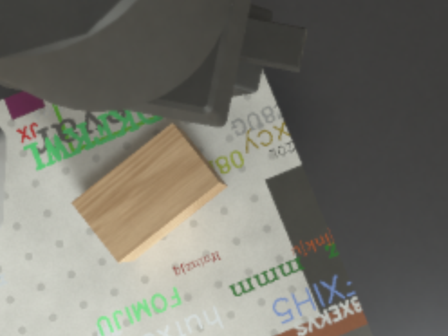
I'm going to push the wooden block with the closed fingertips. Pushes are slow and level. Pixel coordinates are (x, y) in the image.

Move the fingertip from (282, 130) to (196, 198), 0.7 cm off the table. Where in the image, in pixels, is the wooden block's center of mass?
(152, 194)

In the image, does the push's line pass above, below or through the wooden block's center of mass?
Below it

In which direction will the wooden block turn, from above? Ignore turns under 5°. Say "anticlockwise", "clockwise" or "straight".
clockwise
